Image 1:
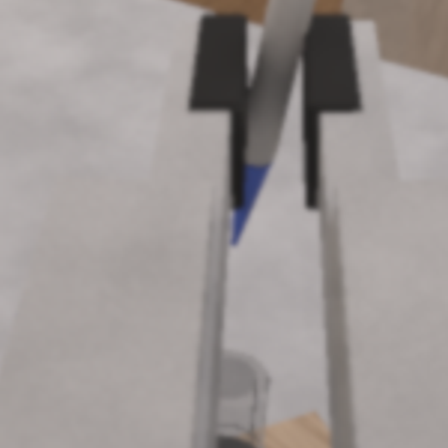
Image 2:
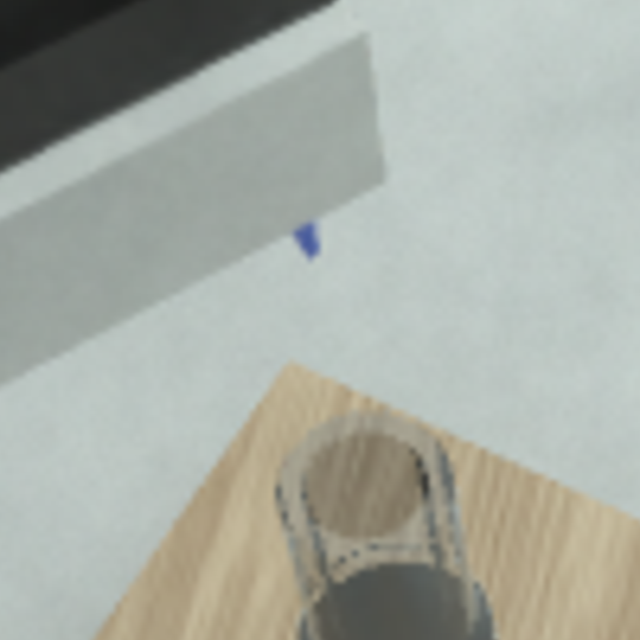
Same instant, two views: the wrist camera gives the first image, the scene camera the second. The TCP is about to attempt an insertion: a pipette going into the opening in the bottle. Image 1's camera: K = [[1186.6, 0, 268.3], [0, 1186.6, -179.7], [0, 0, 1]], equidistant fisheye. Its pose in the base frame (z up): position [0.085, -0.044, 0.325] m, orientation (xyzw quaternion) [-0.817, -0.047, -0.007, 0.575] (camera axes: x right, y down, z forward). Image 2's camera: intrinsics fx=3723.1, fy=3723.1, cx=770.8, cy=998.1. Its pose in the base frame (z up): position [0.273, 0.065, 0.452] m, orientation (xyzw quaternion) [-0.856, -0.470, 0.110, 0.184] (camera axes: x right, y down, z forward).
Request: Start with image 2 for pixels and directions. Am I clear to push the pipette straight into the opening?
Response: Not yet. Swing the pipette's rear end 3° to the right and 8° away from the viewer, pivoting on its tip. Then guide it straight in.
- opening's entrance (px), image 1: [227, 377]
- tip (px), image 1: [234, 243]
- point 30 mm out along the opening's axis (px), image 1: [234, 276]
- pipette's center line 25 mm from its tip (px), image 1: [256, 151]
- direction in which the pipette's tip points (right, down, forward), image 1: [-0.18, 0.88, 0.43]
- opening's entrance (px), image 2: [364, 485]
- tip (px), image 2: [311, 251]
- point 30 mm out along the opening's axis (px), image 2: [327, 309]
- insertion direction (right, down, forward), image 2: [0.02, 0.42, 0.91]
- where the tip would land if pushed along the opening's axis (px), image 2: [360, 482]
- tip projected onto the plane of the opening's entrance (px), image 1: [225, 377]
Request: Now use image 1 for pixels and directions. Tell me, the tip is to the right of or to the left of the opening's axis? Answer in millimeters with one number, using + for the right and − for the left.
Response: -0.5
